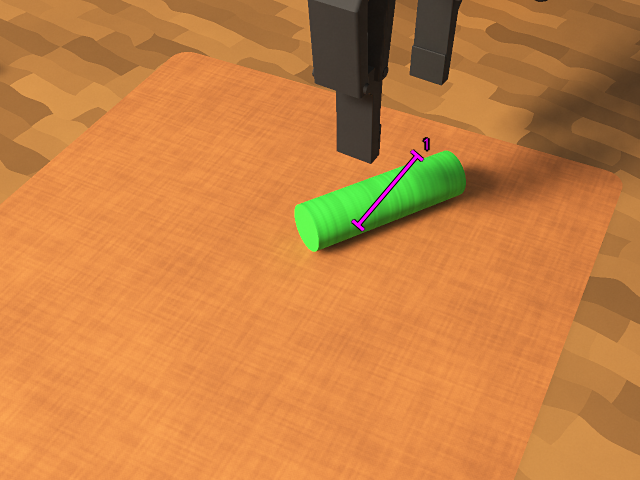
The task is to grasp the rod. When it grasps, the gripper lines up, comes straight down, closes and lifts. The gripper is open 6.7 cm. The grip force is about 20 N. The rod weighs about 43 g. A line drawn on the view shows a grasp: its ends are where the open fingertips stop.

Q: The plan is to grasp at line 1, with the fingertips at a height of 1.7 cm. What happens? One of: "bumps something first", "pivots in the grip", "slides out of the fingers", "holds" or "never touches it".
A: bumps something first
